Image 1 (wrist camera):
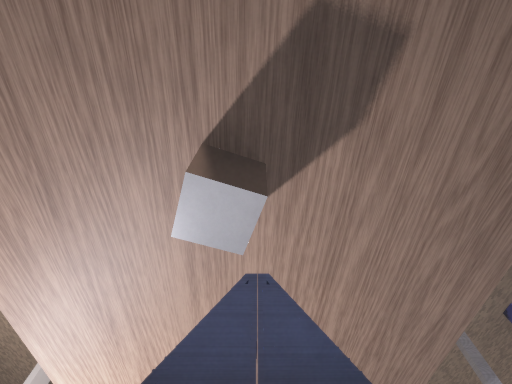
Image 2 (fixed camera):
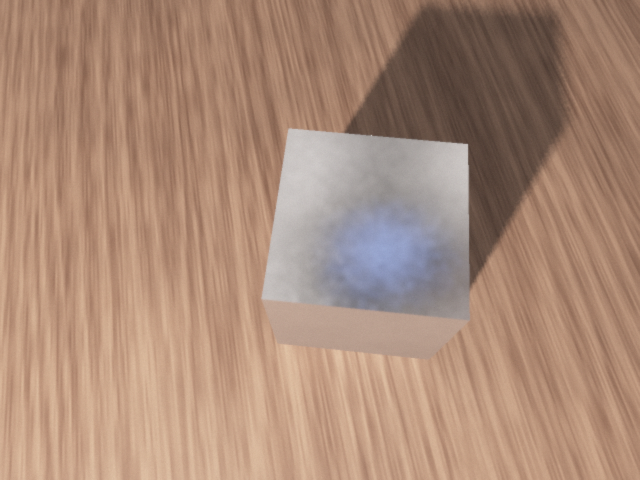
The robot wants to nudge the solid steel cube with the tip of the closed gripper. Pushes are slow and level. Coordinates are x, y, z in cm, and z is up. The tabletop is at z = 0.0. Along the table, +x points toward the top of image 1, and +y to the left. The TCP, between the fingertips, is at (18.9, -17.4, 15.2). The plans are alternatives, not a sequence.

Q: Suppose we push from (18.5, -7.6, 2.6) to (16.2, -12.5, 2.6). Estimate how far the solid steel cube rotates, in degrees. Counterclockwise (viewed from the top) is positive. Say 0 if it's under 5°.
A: 0

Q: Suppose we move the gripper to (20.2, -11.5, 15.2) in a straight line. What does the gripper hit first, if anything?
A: Nothing

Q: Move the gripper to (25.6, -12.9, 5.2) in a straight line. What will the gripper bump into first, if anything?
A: Nothing

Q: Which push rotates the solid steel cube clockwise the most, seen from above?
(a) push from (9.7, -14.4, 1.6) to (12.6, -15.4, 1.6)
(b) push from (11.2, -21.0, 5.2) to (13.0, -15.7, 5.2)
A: (b)

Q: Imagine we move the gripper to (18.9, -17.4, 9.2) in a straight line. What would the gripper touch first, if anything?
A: Nothing
